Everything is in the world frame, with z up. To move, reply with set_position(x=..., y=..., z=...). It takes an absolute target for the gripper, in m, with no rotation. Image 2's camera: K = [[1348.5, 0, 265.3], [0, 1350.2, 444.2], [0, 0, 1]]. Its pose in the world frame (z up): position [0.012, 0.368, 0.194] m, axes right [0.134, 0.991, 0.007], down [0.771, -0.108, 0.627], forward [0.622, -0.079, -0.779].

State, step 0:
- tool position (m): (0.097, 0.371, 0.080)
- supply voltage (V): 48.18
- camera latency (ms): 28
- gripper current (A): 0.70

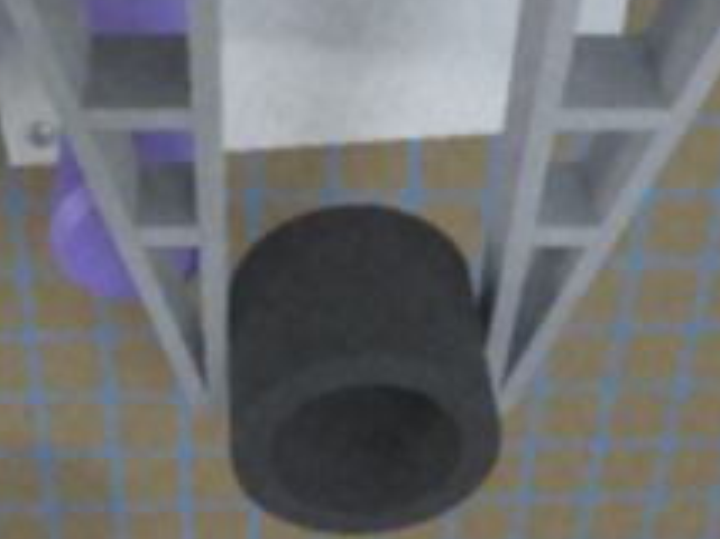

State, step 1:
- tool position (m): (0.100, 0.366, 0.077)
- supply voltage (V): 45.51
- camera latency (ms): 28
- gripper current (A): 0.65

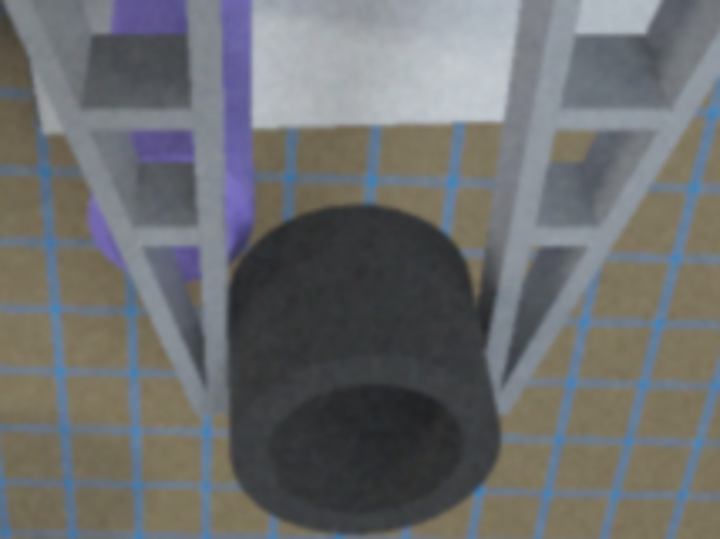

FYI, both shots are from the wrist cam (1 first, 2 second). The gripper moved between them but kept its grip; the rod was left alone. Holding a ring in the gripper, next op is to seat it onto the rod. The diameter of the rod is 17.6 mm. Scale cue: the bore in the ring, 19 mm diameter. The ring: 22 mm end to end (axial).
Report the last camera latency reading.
28 ms

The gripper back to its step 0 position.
set_position(x=0.097, y=0.371, z=0.080)
